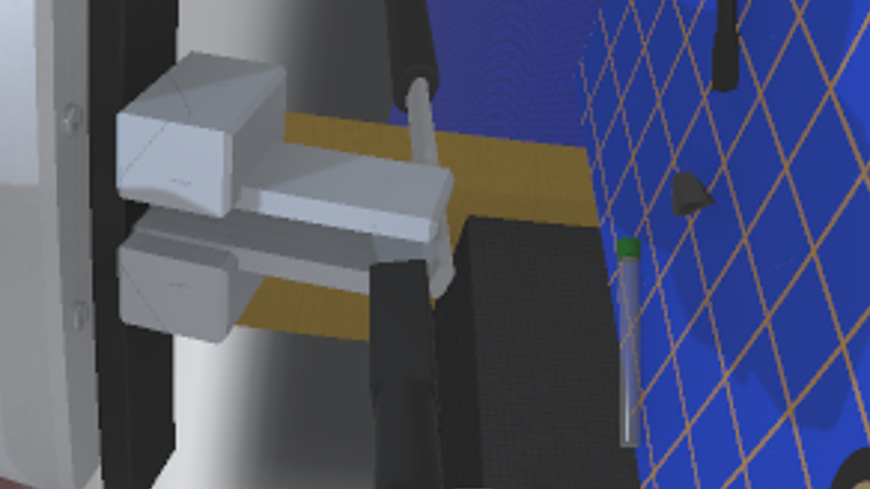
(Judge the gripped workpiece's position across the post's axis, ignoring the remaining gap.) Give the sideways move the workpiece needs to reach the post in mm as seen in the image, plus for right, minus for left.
+5.7 mm
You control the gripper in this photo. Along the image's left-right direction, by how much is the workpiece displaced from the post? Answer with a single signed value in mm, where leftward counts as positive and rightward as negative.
+5.7 mm
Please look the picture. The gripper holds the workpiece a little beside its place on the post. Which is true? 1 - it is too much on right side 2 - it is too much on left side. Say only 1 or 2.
2
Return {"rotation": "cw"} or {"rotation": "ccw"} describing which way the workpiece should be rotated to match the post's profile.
{"rotation": "cw"}
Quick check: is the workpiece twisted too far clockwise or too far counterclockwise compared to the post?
counterclockwise
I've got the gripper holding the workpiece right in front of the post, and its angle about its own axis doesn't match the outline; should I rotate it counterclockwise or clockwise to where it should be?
Rotate it 29° clockwise.
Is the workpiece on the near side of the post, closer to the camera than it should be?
Yes
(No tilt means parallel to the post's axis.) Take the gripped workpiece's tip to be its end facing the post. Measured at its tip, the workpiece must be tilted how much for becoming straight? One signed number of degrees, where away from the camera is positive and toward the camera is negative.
+2°
